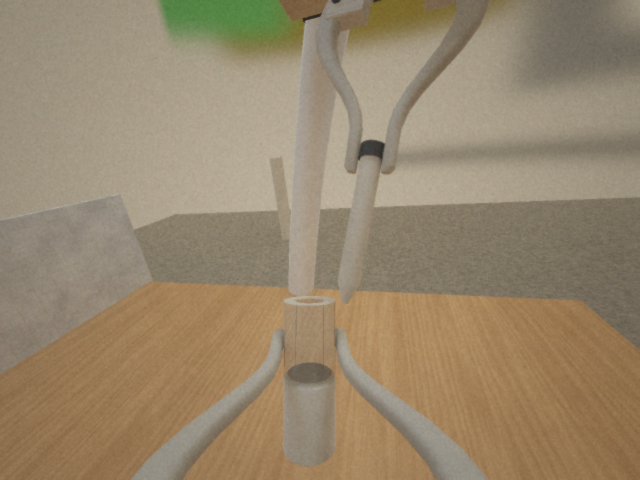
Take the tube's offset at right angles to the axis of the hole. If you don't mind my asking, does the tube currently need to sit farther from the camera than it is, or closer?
farther

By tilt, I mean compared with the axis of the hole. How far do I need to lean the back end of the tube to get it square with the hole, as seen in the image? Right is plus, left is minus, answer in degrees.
-10.7°

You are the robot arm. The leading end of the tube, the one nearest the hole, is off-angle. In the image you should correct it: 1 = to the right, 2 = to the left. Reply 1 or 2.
1

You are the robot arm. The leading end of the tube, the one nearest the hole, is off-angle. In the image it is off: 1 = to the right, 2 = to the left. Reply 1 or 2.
2

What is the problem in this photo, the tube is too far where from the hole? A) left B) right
B

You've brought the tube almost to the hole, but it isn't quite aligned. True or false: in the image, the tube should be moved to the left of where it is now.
True
